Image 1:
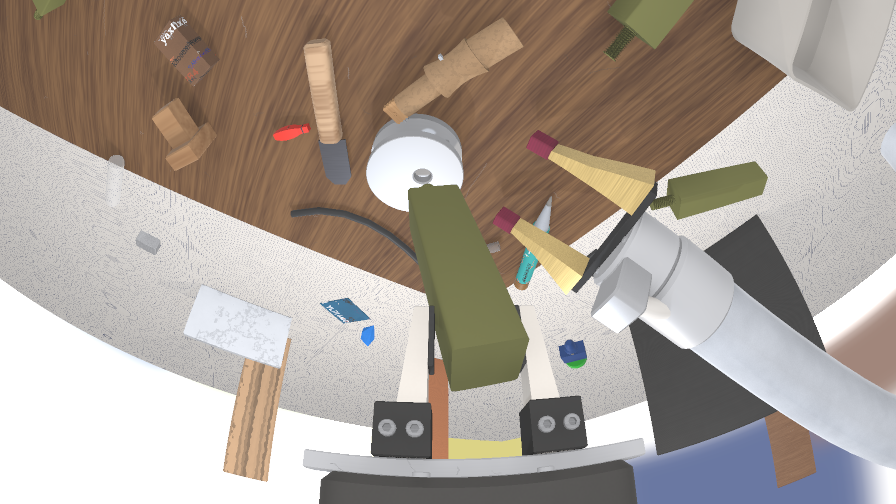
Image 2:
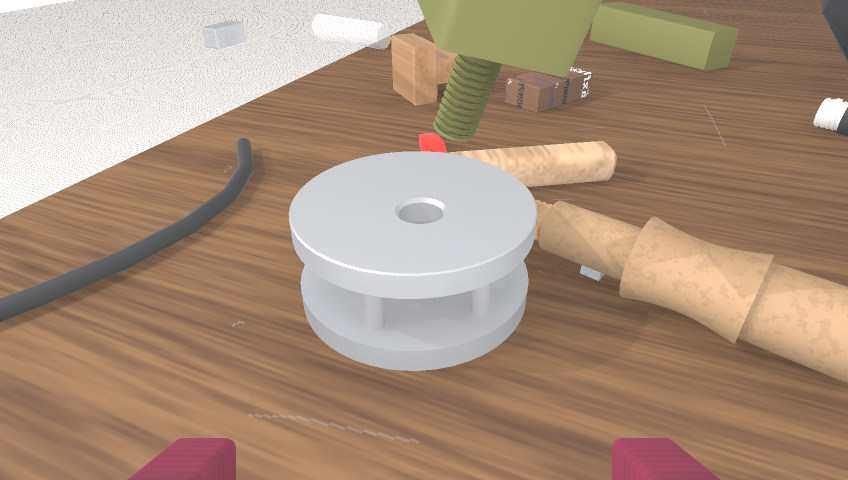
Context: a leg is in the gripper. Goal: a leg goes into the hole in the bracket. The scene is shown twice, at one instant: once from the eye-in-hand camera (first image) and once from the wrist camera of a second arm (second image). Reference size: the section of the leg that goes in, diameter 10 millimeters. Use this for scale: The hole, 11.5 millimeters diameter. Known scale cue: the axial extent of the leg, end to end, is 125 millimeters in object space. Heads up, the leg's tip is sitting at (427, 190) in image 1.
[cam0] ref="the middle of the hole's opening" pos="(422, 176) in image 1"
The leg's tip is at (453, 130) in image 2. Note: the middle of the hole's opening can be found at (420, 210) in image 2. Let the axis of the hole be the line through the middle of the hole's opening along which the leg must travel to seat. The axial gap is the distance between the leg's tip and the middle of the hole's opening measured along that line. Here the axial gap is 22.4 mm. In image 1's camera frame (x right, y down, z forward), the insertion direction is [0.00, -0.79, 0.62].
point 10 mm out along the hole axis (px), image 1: (421, 186)
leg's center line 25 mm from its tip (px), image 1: (434, 210)
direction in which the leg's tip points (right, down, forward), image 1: [-0.19, -0.59, 0.78]
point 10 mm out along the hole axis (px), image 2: (420, 174)
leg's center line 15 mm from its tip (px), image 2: (475, 69)
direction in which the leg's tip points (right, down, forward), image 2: [-0.28, 0.72, 0.63]
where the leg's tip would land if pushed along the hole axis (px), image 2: (451, 215)
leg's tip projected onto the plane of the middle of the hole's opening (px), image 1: (428, 168)
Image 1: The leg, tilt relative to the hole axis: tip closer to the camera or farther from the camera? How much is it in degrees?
16 degrees farther
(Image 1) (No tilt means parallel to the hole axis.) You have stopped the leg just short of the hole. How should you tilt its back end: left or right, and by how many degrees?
Left, 10°
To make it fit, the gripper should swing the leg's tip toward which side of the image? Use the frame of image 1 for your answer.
Right
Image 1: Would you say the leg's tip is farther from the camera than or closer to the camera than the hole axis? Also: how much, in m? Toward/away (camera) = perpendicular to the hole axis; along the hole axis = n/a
0.0072 m closer
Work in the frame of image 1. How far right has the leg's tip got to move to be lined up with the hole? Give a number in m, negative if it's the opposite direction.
-0.0036
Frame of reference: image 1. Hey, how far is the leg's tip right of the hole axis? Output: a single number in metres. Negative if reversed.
0.0036
